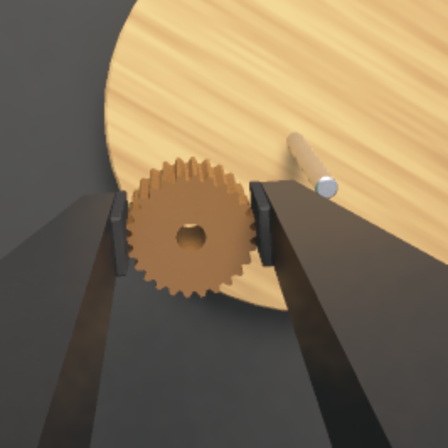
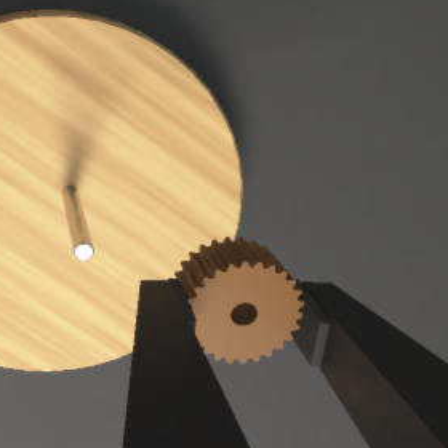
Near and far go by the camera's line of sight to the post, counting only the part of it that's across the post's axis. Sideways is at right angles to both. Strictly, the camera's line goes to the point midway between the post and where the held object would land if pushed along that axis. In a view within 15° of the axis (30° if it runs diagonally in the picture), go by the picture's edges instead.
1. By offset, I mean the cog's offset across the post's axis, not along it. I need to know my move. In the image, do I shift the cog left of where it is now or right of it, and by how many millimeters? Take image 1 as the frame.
Right of it, 29.1 mm

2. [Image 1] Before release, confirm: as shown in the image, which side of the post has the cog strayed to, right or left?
Left
